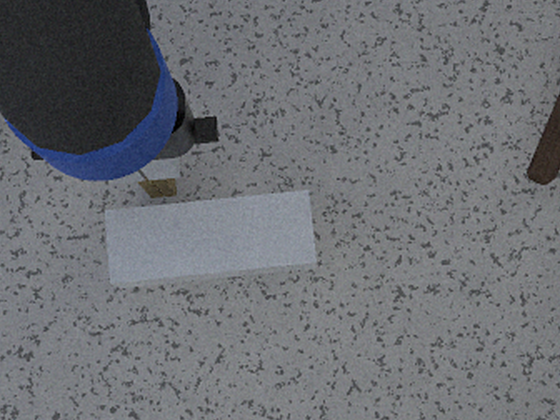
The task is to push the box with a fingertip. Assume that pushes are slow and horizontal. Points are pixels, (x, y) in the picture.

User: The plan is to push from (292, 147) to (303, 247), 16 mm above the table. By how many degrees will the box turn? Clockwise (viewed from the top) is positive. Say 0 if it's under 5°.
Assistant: 26
